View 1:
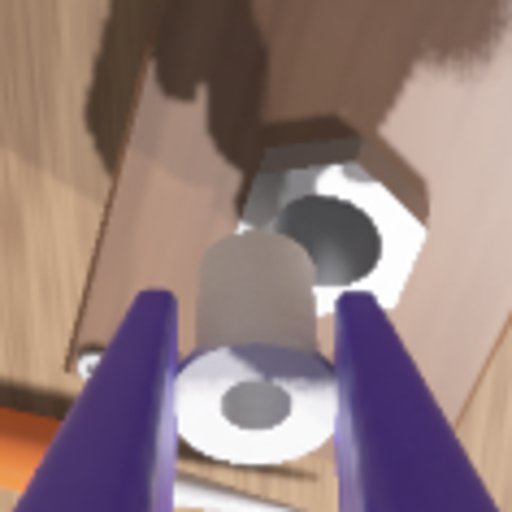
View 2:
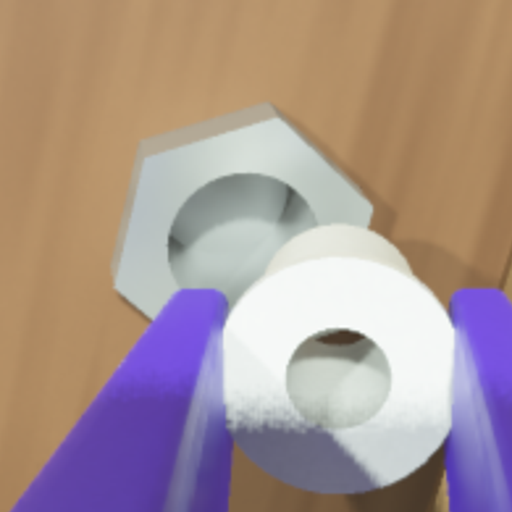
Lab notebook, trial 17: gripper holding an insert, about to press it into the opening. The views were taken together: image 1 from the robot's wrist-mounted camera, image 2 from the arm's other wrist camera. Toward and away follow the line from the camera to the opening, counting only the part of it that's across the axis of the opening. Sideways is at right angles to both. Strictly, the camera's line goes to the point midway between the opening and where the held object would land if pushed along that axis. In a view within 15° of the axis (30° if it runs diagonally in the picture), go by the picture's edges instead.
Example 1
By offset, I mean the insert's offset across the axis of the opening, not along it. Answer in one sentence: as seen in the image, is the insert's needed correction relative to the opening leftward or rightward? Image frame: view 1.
Its needed correction is rightward.
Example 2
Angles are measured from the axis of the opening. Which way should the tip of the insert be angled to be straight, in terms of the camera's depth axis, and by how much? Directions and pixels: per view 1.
Away from the camera, 3°
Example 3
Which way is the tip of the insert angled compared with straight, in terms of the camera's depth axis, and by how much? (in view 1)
Toward the camera, 3°
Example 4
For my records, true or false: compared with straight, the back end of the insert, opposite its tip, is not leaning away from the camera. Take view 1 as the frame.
False
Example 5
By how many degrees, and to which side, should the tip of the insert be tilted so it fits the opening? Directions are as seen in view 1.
11° to the right
